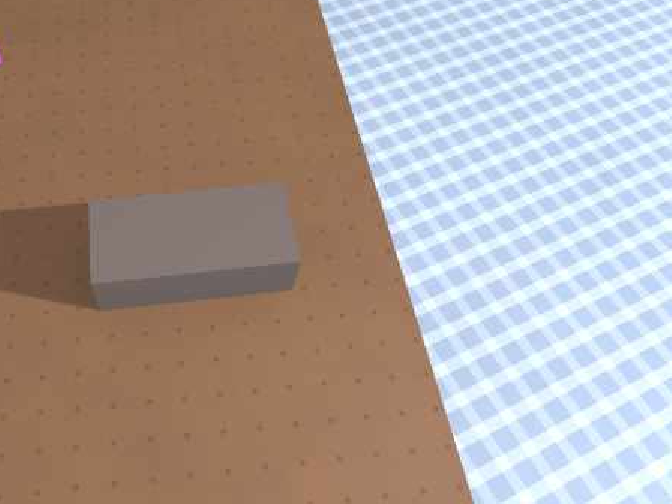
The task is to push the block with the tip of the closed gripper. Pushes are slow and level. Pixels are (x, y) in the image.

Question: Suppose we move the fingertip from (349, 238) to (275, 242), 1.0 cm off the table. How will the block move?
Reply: It slides along with almost no turn.
